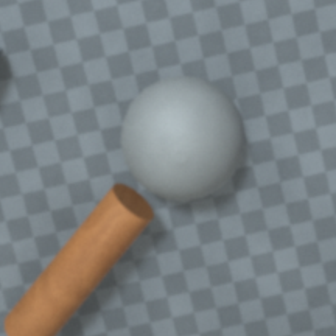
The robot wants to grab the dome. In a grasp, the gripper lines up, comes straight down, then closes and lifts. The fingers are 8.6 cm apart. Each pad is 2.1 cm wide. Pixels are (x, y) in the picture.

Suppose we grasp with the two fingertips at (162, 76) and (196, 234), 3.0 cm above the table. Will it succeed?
No.
